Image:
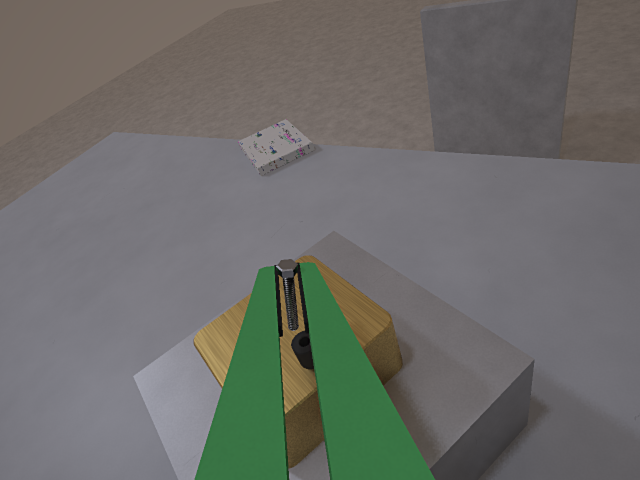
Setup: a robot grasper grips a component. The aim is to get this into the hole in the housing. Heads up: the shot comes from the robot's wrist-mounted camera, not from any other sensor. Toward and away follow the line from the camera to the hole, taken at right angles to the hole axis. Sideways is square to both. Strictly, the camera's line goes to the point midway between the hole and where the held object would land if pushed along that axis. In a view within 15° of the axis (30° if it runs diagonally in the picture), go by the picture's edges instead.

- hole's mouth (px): (304,341)
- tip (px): (293,327)
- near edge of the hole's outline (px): (306,345)
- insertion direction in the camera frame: [0.27, 0.72, 0.64]
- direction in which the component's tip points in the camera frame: [0.05, 0.84, 0.55]
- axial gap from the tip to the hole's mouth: 8.9 mm
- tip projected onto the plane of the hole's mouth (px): (300,341)
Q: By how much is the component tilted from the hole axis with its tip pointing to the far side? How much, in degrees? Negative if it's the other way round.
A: -3
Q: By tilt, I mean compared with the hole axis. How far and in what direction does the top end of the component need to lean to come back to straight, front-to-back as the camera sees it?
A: 3° toward the camera
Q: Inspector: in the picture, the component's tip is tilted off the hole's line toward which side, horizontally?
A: Left
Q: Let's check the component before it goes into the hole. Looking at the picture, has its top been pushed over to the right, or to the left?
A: Right
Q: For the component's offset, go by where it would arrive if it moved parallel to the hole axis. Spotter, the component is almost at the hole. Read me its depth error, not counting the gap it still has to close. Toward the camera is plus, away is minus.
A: -0.8 mm
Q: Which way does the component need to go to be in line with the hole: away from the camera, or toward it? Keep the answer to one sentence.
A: It needs to go toward the camera.
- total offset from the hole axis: 1.4 mm
